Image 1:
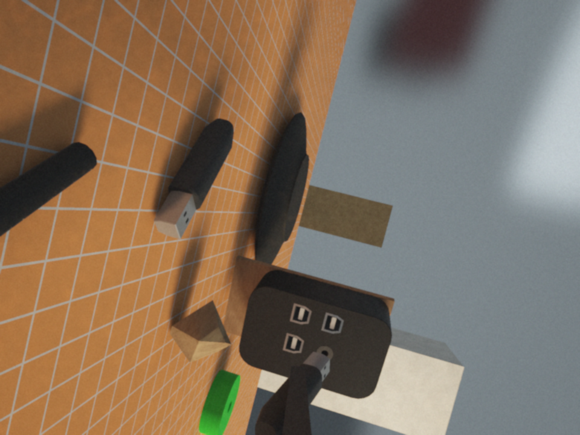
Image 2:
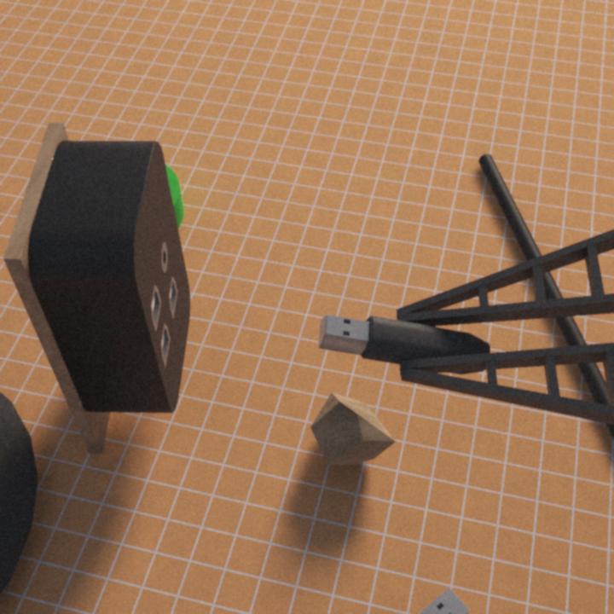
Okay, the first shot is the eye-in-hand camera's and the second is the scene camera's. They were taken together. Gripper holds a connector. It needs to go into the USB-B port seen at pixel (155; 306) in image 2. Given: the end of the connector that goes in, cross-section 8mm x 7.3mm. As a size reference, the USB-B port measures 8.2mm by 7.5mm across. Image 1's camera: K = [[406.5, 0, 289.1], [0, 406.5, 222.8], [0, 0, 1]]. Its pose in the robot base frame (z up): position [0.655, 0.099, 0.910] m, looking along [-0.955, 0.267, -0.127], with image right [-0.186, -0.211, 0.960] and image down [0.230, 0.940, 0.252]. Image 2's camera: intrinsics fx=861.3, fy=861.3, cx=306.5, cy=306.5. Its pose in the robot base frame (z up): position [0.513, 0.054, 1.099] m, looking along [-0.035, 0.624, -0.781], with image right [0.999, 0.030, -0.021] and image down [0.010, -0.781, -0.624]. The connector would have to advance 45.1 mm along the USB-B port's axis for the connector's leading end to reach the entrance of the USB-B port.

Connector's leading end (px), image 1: (321, 362)
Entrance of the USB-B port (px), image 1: (332, 324)
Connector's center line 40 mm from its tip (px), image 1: (275, 421)
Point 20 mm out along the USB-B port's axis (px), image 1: (329, 344)
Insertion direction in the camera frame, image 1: [0.19, -0.23, 0.96]
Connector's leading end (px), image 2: (322, 329)
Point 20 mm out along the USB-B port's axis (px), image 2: (229, 307)
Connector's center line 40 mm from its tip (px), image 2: (463, 353)
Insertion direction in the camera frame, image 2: [-1.00, -0.01, 0.03]
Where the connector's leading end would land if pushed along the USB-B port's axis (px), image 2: (154, 327)
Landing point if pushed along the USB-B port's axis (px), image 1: (331, 313)
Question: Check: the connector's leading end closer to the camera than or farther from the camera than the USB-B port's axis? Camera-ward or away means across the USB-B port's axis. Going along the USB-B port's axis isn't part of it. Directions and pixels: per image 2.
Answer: Closer
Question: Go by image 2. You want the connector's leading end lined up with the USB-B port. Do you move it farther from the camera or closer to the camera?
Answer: Farther
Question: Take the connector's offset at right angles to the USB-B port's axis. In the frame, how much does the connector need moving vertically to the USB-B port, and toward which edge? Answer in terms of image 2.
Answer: 5.7 mm, toward the top edge
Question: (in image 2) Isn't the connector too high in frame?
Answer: No
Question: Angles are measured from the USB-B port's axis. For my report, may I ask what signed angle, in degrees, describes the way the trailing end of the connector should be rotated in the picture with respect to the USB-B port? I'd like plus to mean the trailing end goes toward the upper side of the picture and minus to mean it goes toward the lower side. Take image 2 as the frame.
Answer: +9°
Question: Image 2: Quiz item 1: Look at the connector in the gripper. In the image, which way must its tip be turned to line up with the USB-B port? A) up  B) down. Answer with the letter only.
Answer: B
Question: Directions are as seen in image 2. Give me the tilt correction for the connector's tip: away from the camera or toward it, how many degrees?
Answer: Away from the camera, 12°
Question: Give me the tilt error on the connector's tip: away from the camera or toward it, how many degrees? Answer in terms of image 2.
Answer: Toward the camera, 12°
